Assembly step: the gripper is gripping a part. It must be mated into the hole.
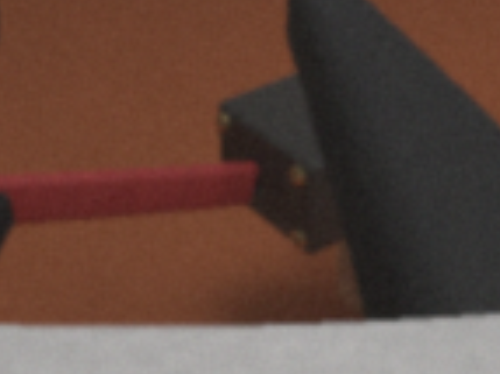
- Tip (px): x=249, y=183
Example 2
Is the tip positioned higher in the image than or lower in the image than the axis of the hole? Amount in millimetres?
Lower, 1.6 mm
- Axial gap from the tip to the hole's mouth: 3.7 mm
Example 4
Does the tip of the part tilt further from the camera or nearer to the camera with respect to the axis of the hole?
Further
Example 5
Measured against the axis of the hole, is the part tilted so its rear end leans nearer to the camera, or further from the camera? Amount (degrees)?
Nearer, 14°
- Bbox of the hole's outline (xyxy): [248, 155, 260, 196]
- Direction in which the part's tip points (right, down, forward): [0.84, 0.03, 0.55]
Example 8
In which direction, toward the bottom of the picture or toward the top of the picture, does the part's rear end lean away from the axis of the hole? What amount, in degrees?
Up, 14°
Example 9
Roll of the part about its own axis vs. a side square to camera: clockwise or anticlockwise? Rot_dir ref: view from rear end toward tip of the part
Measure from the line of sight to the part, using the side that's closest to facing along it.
Clockwise
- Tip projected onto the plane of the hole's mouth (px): x=259, y=179
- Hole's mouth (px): x=254, y=175
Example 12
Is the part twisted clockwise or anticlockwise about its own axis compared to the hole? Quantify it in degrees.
Unclear from this view: somewhere between 22° clockwise and 13° anticlockwise. A closer look or another angle would help.
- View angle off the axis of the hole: 62°
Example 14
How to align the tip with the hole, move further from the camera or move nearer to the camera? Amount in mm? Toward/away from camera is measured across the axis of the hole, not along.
Unclear from this view: probably between 3.0 mm nearer and 8.0 mm further. I'd look again from closer, or from another side.
